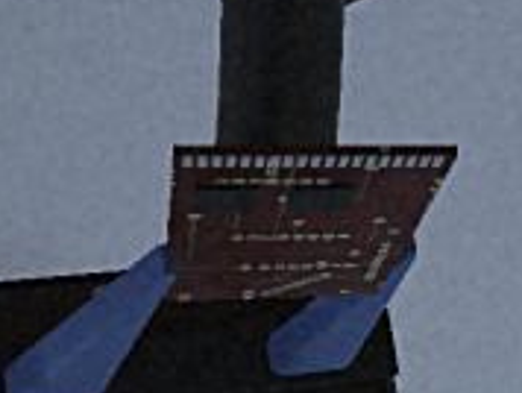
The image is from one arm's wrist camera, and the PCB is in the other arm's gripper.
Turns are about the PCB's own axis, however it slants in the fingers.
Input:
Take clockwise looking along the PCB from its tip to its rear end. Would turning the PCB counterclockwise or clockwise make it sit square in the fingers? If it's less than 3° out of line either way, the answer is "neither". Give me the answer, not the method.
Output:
Counterclockwise

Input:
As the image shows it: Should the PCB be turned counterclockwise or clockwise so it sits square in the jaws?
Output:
Counterclockwise

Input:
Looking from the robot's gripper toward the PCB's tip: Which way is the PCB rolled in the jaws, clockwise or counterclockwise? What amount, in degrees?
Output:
6.2° counterclockwise
